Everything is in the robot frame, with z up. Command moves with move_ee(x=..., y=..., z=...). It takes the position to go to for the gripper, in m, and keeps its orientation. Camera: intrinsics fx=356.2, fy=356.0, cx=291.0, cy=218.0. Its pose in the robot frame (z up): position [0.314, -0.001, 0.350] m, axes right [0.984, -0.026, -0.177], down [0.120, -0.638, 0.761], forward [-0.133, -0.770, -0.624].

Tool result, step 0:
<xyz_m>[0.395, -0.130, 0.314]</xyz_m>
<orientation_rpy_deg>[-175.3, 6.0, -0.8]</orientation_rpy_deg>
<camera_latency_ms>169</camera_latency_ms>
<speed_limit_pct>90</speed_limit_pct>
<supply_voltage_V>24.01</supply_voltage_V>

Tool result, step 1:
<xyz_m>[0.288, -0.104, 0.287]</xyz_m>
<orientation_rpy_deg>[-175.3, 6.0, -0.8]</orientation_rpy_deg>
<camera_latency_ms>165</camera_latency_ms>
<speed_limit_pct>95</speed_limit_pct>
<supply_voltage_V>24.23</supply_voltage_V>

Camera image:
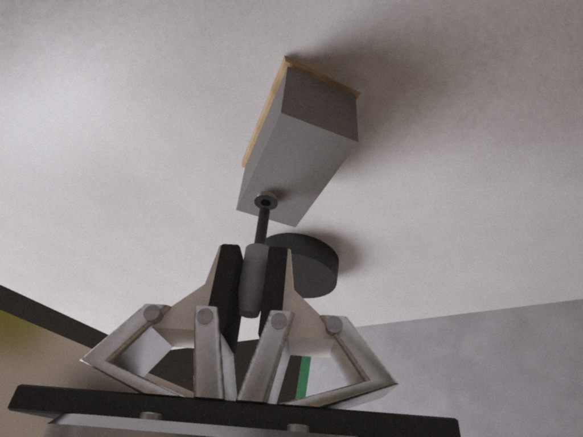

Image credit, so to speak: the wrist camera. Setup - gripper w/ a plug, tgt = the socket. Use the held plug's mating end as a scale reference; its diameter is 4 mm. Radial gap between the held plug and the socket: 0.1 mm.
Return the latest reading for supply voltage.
24.23 V

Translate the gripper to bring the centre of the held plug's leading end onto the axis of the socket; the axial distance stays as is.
move_ee(x=0.288, y=-0.104, z=0.287)

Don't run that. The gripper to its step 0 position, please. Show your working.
Now at [0.288, -0.104, 0.287]
Move by [0.107, -0.026, 0.027]
x: 0.288 + 0.107 = 0.395
y: -0.104 - 0.026 = -0.130
z: 0.287 + 0.027 = 0.314
Final answer: move_ee(x=0.395, y=-0.130, z=0.314)
